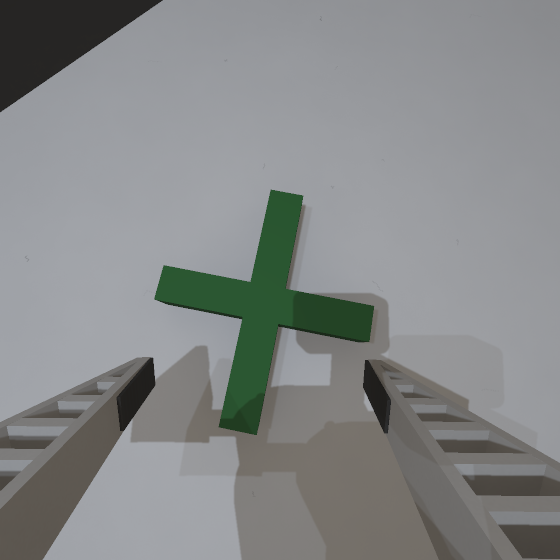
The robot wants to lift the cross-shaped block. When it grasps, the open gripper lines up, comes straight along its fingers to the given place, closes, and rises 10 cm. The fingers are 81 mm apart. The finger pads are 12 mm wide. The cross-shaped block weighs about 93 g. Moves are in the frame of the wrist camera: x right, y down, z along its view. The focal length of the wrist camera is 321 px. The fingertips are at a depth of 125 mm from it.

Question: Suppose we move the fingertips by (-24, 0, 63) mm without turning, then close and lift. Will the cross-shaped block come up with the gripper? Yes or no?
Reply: Yes

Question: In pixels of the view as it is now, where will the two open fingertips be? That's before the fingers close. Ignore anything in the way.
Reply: (156, 339) and (295, 341)

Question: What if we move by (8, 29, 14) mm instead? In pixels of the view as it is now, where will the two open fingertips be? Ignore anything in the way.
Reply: (184, 430) and (372, 432)

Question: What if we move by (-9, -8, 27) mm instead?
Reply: (159, 338) and (330, 339)

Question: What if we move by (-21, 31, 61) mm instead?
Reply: (159, 395) and (300, 397)

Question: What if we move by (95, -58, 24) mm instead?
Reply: (380, 230) and (555, 232)
